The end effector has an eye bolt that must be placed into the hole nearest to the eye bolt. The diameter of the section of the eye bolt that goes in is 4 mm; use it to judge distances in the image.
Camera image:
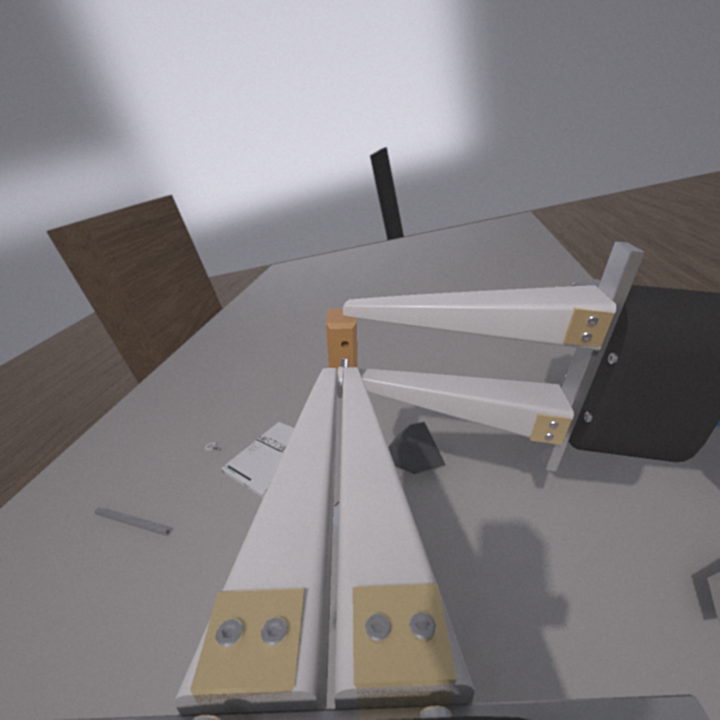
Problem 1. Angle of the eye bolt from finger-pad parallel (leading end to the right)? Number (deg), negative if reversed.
4

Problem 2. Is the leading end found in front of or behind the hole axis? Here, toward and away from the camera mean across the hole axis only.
behind

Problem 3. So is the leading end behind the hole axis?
yes

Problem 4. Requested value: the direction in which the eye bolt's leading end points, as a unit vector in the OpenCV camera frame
[0.05, -0.50, 0.87]

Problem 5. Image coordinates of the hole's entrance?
(345, 344)

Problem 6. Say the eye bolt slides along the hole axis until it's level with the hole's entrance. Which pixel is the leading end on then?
(345, 351)

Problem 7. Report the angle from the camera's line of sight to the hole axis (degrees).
27°

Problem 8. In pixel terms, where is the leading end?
(344, 361)

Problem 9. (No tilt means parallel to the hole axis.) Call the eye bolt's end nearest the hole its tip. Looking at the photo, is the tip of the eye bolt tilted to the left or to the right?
To the right.

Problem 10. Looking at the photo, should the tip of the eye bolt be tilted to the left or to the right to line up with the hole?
To the left.

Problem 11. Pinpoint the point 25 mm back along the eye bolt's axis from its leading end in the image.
(340, 389)

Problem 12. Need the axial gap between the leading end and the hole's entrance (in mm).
10 mm
